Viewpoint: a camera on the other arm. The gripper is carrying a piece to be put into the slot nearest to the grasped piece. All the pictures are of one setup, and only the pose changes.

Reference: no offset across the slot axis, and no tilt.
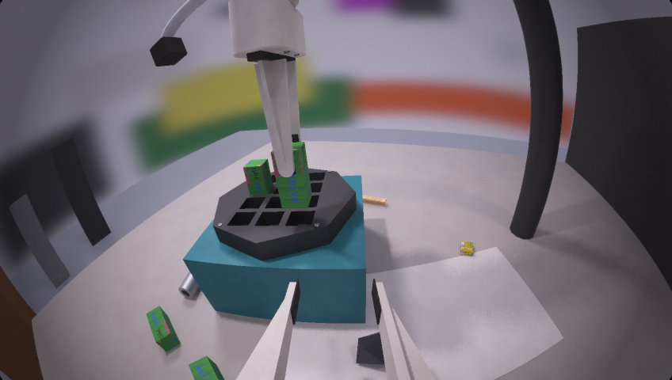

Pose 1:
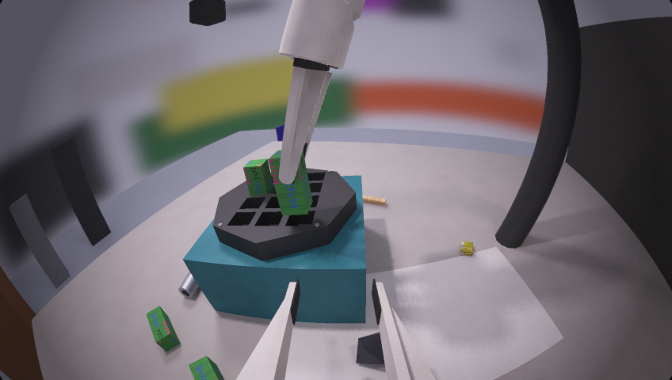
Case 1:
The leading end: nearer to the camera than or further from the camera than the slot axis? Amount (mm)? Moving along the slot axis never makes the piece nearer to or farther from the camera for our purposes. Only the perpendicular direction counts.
Nearer, 4.4 mm

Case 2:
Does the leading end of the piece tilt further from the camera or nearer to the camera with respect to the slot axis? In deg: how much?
Nearer, 2.7 degrees

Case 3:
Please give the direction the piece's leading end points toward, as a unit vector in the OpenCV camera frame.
[0.13, 0.90, 0.42]

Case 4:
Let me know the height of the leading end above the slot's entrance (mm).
15.3 mm

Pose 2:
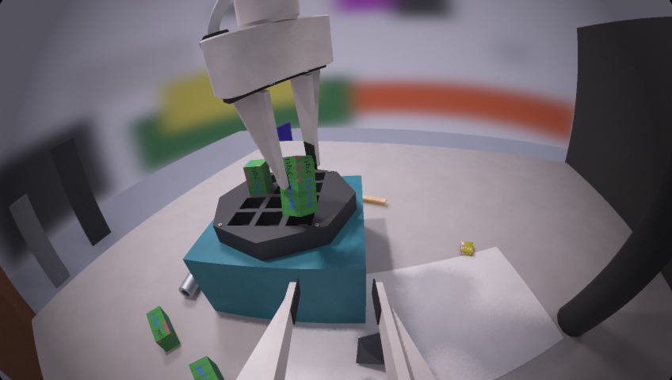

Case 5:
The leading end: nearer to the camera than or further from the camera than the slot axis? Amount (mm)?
Nearer, 3.1 mm

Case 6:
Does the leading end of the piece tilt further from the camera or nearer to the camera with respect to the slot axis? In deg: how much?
Nearer, 21.0 degrees

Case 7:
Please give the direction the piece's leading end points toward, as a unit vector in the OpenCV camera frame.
[0.07, 0.99, 0.10]

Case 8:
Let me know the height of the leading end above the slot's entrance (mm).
7.9 mm

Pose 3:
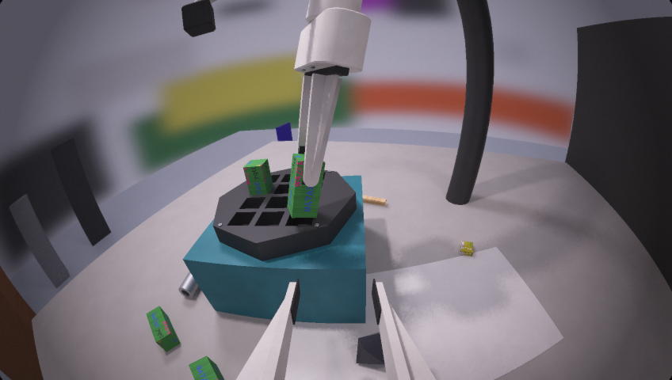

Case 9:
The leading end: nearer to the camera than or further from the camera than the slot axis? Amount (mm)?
Further, 0.8 mm

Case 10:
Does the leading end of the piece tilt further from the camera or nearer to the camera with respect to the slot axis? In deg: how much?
Nearer, 2.6 degrees

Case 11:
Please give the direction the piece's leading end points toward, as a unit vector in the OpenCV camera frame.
[-0.17, 0.92, 0.36]

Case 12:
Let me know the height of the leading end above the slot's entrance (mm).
7.4 mm

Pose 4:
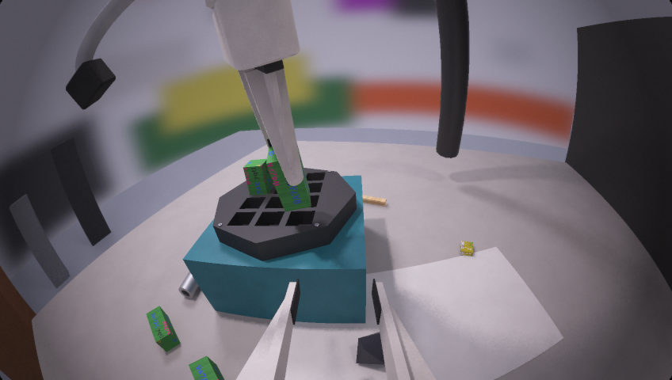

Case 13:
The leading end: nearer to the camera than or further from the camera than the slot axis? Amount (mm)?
Nearer, 2.1 mm

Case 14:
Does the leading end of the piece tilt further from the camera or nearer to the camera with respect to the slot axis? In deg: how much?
Further, 13.9 degrees

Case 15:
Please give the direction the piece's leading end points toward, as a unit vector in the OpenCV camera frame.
[0.13, 0.73, 0.67]

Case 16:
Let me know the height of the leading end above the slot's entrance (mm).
23.4 mm

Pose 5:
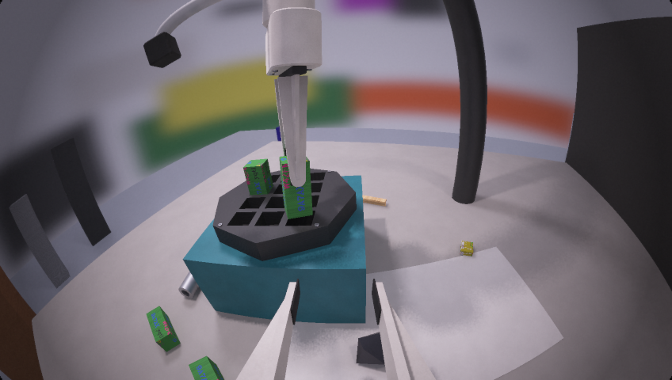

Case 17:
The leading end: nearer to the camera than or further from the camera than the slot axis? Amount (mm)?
Further, 5.6 mm

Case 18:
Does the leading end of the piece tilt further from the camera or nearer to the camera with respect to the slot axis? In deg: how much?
Nearer, 2.1 degrees

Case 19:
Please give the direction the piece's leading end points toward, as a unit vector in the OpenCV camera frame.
[0.01, 0.91, 0.41]

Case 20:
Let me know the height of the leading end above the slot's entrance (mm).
5.7 mm

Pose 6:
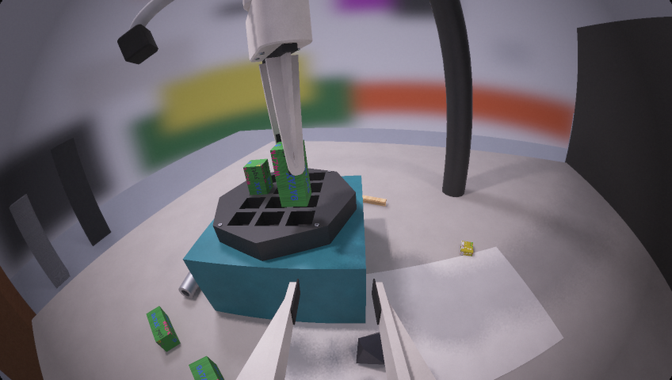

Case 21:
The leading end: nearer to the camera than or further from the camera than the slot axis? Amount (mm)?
Further, 0.1 mm

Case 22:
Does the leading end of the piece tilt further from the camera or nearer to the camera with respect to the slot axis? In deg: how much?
Further, 0.2 degrees

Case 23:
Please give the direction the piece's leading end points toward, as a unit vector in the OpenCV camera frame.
[0.08, 0.88, 0.46]

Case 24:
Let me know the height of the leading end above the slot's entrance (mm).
22.4 mm

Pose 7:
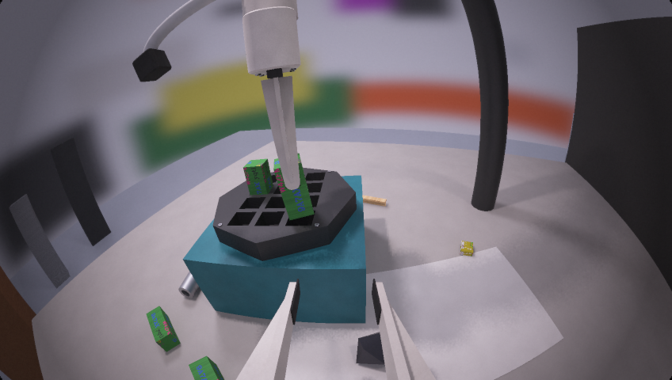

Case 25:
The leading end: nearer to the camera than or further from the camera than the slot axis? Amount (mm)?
Further, 5.4 mm

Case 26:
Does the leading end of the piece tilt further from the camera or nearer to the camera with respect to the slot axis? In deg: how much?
Further, 2.2 degrees

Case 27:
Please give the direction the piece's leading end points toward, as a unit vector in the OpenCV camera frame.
[0.16, 0.85, 0.51]

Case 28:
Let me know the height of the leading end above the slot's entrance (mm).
6.2 mm
